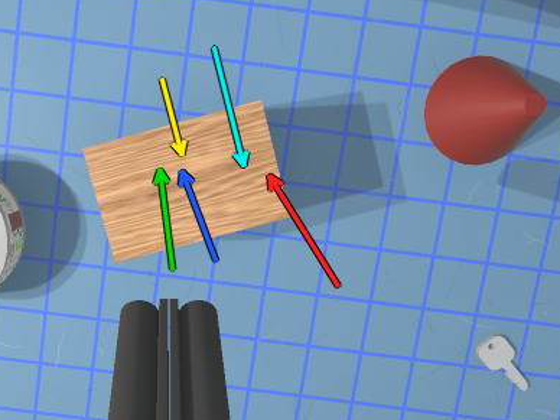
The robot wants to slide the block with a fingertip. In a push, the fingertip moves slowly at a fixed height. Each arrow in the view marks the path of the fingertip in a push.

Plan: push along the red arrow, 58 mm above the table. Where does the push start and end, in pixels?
From [337, 285] to [269, 176]

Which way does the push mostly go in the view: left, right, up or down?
up

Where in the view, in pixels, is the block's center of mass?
[184, 178]

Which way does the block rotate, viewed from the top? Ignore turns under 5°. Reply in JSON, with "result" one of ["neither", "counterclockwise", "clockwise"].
{"result": "counterclockwise"}
